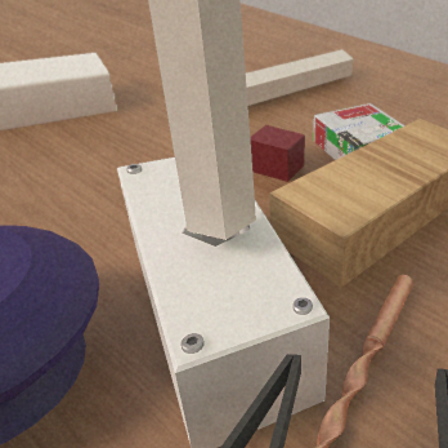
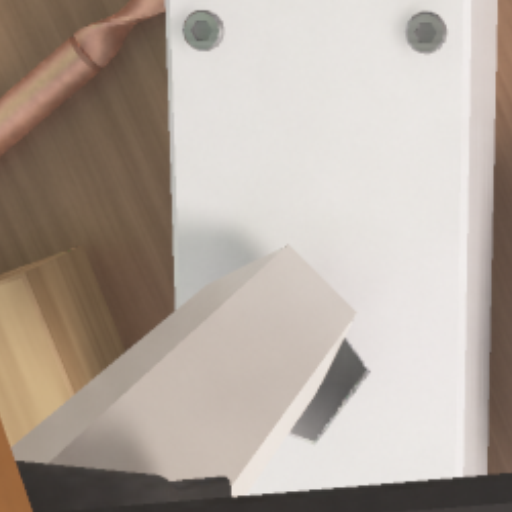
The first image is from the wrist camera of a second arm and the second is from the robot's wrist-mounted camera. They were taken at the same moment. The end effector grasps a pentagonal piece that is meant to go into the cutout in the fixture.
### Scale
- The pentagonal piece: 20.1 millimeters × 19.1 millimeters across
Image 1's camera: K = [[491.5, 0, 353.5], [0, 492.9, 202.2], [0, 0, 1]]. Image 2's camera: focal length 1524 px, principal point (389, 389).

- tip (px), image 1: (221, 220)
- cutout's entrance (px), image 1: (217, 224)
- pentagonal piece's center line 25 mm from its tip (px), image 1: (212, 146)
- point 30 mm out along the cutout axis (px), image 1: (207, 141)
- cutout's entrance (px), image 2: (289, 368)
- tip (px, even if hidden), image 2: (279, 321)
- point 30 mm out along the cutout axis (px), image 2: (232, 430)
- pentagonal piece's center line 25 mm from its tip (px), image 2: (230, 375)
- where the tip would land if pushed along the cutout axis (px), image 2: (290, 310)
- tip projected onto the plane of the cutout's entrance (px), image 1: (223, 238)

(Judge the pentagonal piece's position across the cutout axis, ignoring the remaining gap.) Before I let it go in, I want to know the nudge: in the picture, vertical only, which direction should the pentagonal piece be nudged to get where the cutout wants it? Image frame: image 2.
Down

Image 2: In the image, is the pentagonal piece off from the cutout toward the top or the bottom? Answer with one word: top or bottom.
top

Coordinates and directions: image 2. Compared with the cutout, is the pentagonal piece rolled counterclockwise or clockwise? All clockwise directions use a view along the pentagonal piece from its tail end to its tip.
counterclockwise

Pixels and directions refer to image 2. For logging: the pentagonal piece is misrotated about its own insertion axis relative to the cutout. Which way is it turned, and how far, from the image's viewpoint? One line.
counterclockwise 9 degrees

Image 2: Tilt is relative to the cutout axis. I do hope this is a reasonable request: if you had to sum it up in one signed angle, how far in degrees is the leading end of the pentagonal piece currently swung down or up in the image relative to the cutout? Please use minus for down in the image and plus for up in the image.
+2°

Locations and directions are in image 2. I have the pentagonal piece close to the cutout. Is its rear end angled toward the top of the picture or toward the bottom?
Bottom
